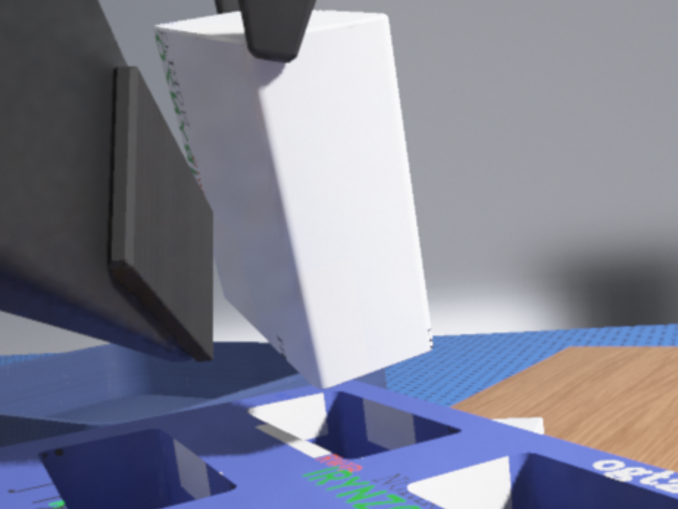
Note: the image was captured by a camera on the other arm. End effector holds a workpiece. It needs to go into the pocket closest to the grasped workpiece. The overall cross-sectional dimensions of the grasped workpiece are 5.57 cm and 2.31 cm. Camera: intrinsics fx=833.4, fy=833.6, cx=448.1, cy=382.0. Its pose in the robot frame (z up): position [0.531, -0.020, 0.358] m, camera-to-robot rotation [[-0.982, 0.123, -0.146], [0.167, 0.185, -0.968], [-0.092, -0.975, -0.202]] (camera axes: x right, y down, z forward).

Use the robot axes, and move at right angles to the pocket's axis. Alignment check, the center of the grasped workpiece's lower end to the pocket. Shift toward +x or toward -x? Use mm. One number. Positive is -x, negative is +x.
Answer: 2.3
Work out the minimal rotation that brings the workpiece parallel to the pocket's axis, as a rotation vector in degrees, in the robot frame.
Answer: [17, -4, 0]
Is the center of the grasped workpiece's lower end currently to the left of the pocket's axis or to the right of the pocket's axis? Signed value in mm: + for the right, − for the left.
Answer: -2.3
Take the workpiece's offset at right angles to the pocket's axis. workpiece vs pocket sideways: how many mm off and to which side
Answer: 2.3 mm, left
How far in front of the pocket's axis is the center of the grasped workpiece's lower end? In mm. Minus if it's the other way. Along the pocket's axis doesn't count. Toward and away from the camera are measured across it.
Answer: -0.9
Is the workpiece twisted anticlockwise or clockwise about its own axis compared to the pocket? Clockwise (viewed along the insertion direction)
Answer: Clockwise
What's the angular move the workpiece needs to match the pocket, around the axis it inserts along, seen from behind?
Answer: 3 degrees counterclockwise
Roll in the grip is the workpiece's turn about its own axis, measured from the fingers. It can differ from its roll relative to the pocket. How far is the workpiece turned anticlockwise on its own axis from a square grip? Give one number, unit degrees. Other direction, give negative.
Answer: 12
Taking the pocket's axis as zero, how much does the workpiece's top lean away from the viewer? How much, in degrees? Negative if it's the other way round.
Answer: -17
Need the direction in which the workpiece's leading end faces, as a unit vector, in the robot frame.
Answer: [-0.08, -0.29, -0.95]
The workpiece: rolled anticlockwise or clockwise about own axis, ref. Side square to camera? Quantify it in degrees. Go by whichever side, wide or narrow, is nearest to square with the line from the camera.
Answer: Anticlockwise, 18°
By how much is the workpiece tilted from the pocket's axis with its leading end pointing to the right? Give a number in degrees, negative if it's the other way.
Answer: 4
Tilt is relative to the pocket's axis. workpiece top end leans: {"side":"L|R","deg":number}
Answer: {"side":"L","deg":4}
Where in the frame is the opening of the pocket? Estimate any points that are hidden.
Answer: (342, 419)
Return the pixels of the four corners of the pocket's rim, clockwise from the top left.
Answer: (242, 409), (339, 390), (467, 431), (348, 461)
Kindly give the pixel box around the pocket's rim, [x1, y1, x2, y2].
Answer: [242, 390, 467, 461]
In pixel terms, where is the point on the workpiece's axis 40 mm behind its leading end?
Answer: (275, 115)
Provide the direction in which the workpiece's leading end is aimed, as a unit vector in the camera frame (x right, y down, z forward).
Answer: [0.11, 0.87, 0.48]
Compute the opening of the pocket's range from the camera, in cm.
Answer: 17.1 cm
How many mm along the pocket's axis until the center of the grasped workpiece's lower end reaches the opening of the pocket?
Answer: 20.4 mm
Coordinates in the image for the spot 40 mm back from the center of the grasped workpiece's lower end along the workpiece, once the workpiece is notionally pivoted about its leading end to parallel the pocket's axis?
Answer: (292, 111)
